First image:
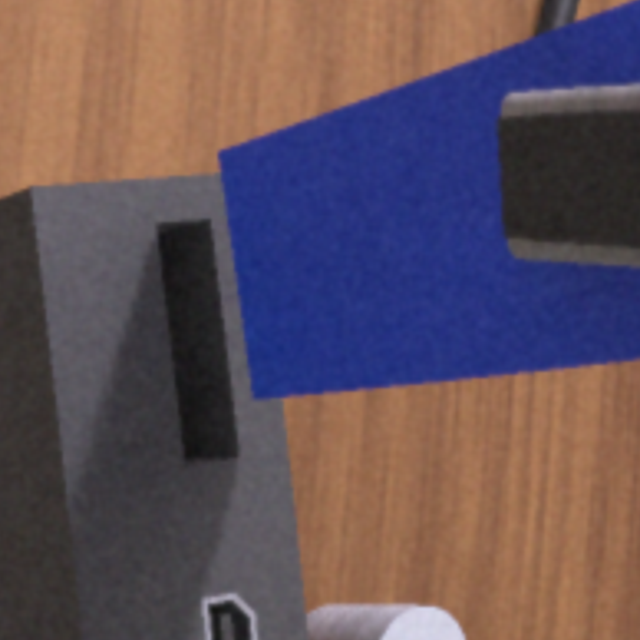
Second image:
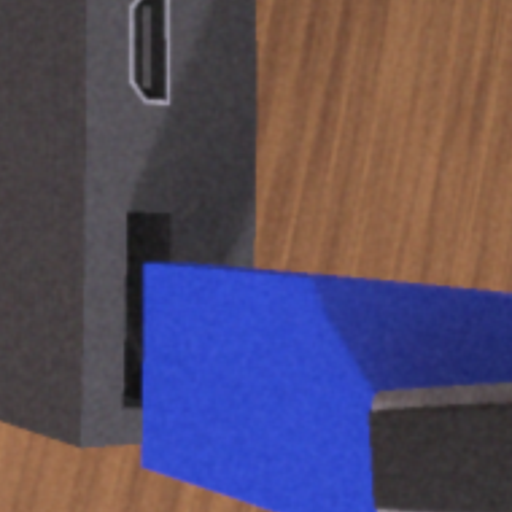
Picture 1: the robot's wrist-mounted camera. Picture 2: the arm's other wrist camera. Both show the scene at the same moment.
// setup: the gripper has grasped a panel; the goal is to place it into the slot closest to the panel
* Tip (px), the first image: (261,272)
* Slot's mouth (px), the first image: (198,341)
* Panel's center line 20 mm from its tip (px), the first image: (367,248)
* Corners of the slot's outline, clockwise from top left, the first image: (155,223), (210,218), (240,458), (184,467)
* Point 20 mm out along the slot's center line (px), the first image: (295,326)
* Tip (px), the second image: (164,364)
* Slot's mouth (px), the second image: (147,310)
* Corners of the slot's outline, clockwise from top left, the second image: (126,211), (171,212), (166,406), (122,409)
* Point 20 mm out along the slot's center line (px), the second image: (231,322)
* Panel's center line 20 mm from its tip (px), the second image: (254,383)
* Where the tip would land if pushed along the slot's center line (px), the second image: (126,357)
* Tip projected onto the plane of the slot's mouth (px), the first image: (216,282)
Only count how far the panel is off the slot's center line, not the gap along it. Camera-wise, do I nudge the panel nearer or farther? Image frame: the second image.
farther
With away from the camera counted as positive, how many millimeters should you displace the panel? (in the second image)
2.1 mm
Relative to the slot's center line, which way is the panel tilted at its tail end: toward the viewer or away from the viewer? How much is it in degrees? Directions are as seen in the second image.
0°
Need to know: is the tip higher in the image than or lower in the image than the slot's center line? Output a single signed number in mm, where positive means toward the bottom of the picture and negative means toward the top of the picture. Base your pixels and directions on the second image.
6.8
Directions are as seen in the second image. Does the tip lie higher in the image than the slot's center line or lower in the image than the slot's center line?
Lower
